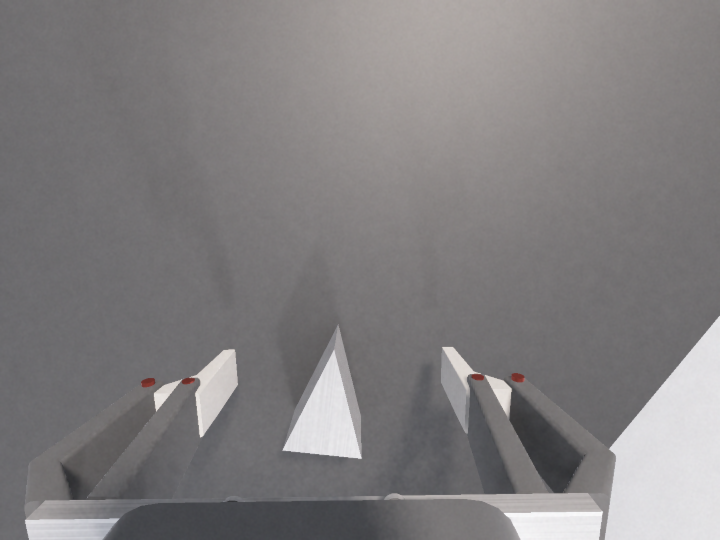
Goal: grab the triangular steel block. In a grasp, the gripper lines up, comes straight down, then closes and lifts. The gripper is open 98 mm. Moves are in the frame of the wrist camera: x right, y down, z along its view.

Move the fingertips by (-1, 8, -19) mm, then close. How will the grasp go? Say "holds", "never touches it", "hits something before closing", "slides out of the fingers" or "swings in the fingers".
never touches it
